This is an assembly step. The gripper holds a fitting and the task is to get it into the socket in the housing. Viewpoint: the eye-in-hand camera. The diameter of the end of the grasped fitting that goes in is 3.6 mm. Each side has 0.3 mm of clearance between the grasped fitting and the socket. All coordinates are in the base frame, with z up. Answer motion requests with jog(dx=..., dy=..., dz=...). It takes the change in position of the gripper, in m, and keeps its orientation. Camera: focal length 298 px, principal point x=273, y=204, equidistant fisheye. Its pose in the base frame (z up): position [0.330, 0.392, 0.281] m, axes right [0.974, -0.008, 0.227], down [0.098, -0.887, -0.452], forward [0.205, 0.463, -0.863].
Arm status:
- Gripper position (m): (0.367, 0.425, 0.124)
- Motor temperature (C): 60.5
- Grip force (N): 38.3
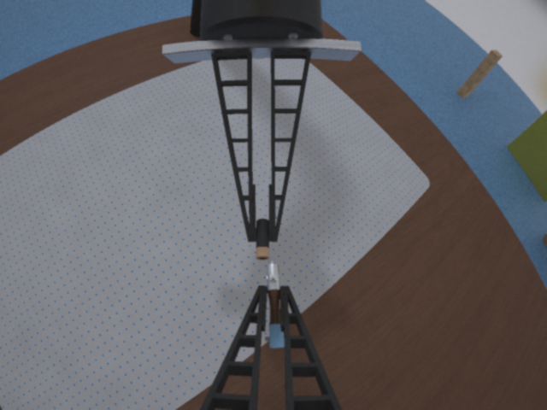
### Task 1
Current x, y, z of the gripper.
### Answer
(0.367, 0.425, 0.124)
